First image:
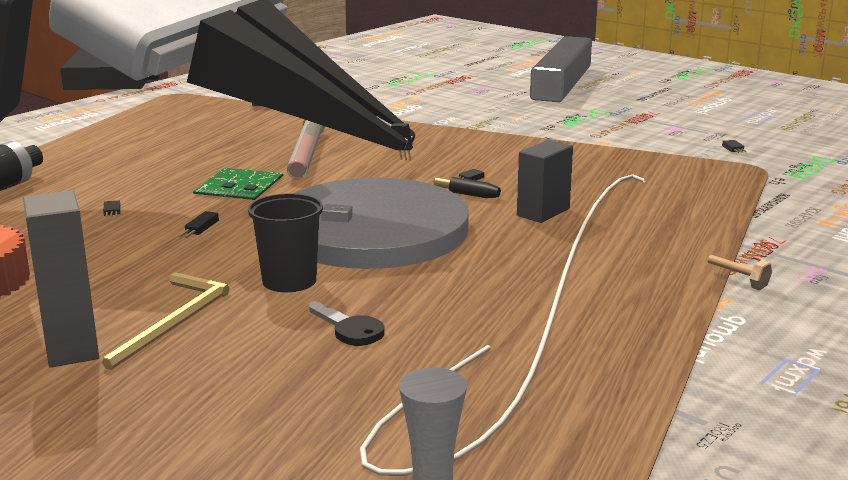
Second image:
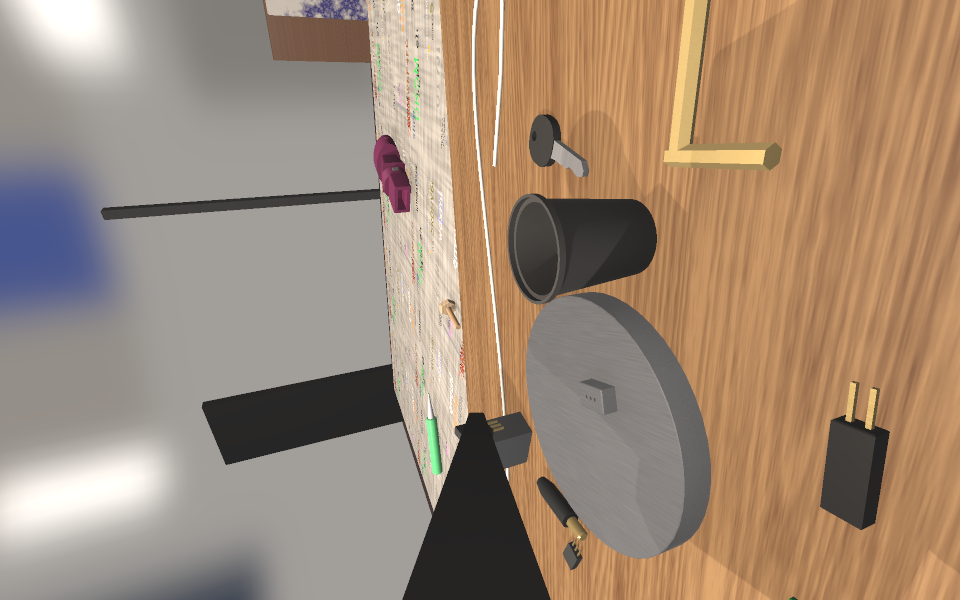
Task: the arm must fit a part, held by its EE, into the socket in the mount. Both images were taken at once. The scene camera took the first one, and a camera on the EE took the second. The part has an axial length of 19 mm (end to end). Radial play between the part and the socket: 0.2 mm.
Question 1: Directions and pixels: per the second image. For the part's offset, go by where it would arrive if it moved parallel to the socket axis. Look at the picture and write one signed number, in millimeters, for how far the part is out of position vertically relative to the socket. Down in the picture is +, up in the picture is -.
+0.8 mm
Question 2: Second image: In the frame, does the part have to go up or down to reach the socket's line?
It has to go up in the frame.
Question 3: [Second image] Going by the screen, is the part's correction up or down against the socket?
The correction is up on the screen.
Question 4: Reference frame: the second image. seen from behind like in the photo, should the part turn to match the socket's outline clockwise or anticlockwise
anticlockwise
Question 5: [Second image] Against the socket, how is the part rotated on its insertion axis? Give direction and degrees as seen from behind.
Clockwise 17°
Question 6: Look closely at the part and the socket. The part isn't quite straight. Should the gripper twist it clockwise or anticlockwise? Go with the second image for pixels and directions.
anticlockwise
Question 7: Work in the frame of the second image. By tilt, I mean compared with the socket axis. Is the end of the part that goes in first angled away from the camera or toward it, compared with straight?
away
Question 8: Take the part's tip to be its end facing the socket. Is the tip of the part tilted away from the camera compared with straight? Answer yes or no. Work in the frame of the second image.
yes
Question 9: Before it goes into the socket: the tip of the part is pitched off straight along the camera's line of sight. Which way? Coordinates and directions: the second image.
Away from the lens
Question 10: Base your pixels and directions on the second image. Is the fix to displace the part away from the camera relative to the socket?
No
